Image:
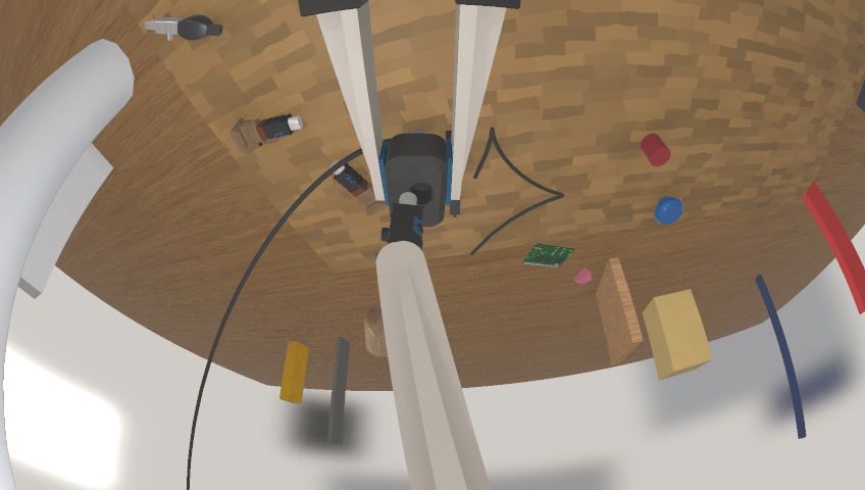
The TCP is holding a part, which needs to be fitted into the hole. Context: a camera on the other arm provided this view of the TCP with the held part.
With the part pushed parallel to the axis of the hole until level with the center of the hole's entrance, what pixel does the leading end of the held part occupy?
x=407, y=200

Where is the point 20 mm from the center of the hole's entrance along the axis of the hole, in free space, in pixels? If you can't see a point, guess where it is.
x=419, y=237

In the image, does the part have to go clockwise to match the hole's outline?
No.

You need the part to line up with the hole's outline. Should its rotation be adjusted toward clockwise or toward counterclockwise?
It should be adjusted toward counterclockwise.

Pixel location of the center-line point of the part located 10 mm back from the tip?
x=406, y=220

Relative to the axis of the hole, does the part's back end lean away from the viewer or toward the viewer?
toward

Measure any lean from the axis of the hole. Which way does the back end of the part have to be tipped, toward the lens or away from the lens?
Away from the lens

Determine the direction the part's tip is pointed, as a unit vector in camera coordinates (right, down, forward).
[0.00, -0.79, 0.61]

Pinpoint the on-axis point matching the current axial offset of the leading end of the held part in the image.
x=421, y=195

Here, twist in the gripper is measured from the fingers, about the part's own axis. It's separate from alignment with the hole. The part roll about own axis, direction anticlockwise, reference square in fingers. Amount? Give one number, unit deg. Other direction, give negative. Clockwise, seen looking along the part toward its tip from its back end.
-7.5

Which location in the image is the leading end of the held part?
x=407, y=201

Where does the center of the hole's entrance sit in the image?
x=421, y=194

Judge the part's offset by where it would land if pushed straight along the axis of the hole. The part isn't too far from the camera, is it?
Yes, it is.

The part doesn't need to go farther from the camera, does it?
No, it doesn't.

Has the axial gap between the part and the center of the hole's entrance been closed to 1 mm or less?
yes

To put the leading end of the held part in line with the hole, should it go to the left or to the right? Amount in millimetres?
5.1 mm right

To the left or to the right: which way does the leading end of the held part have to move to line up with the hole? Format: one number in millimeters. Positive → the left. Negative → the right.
-5.1

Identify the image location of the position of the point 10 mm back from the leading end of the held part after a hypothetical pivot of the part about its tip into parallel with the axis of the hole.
x=406, y=221

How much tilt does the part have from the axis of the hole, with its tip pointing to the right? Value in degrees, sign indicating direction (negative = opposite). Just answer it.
0.3
